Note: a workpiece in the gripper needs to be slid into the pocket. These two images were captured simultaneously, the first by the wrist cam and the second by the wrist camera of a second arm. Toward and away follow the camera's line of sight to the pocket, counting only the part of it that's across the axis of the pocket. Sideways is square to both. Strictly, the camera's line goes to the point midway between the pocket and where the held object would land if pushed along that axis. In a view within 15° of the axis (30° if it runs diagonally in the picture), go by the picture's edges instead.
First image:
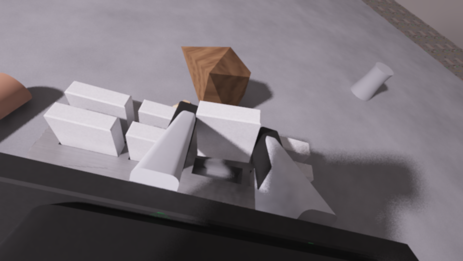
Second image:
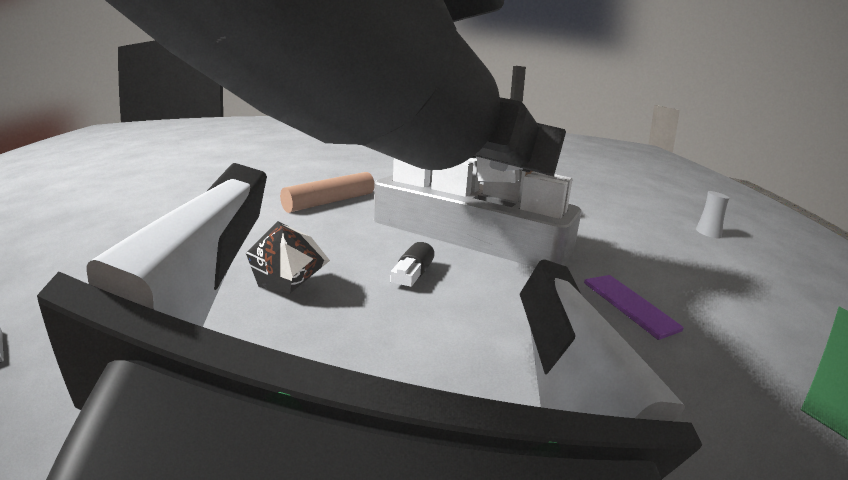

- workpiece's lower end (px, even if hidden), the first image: [224, 153]
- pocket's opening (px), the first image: [218, 170]
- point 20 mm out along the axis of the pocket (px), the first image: [227, 153]
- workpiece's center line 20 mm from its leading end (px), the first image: [227, 129]
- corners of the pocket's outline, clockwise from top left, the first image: [195, 157], [242, 168], [241, 184], [191, 173]
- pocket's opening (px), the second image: [494, 200]
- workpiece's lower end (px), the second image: [498, 181]
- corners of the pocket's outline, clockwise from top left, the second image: [472, 198], [478, 195], [516, 203], [511, 207]
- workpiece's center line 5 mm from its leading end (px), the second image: [498, 173]
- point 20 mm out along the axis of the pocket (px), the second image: [497, 171]
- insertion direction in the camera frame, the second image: [-0.06, 0.92, 0.38]
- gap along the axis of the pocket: 12.4 mm
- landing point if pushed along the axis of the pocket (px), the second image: [496, 199]
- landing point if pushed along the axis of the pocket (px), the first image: [219, 163]
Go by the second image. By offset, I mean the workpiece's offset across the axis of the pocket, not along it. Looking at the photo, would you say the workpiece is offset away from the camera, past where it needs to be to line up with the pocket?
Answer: Yes
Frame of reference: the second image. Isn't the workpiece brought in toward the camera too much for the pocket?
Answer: No
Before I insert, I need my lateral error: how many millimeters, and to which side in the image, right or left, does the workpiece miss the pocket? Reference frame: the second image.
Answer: 1.3 mm, right
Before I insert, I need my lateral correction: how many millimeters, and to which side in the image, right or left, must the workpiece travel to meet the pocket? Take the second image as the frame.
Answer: 1.3 mm, left
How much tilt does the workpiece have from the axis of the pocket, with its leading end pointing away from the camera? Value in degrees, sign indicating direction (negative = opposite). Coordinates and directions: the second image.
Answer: -4
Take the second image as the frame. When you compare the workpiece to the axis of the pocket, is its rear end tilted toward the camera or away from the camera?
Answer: away
